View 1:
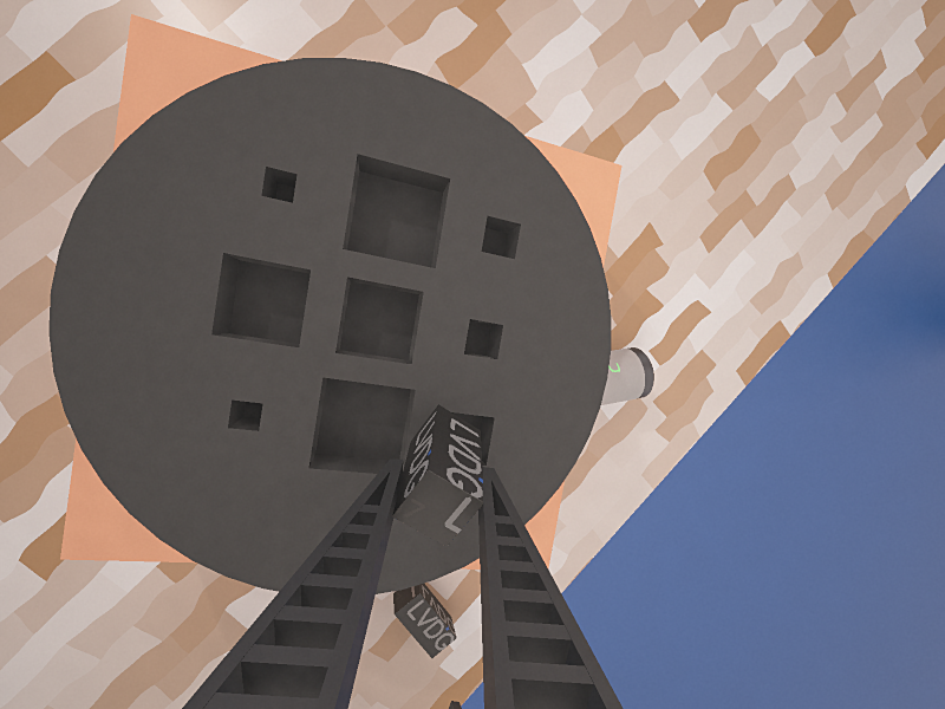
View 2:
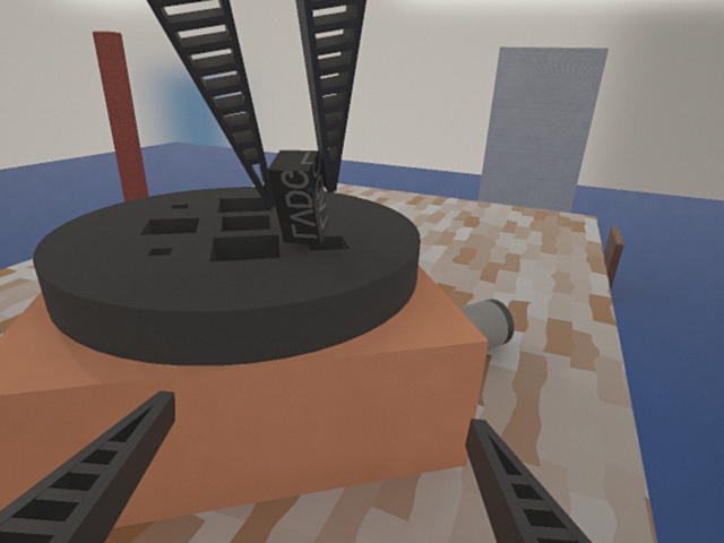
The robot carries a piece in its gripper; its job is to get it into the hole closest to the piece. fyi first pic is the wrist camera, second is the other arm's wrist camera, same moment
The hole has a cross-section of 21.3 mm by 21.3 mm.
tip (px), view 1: (445, 435)
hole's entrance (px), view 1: (466, 439)
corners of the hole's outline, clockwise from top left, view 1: (446, 411), (494, 417), (486, 465), (438, 461)
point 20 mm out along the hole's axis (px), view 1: (478, 454)
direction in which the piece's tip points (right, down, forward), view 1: [-0.01, -0.32, 0.95]
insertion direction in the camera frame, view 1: [-0.23, -0.08, 0.97]
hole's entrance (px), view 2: (326, 243)
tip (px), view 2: (306, 232)
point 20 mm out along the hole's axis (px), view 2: (326, 207)
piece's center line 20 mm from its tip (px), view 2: (301, 201)
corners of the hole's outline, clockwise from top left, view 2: (305, 237), (341, 235), (349, 248), (310, 250)
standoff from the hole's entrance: 6.0 mm
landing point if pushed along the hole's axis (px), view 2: (307, 242)
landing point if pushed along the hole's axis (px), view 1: (443, 431)

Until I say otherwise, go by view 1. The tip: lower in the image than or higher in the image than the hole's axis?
higher

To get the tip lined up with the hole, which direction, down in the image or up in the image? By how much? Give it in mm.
3.9 mm down

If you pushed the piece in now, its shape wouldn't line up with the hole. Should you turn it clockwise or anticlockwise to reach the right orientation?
Turn it anticlockwise.

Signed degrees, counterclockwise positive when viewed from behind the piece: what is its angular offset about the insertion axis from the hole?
-24

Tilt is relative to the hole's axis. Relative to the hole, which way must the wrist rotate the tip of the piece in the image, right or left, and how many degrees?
Left, 12 degrees

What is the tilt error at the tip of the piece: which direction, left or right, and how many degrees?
Right, 12°

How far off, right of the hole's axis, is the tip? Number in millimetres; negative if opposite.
-10.2

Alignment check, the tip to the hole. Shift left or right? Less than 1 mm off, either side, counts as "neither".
right

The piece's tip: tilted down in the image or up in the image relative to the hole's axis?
up

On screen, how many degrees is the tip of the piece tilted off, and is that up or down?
14°, up

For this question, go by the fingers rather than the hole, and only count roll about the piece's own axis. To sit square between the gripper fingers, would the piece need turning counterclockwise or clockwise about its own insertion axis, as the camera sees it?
Counterclockwise
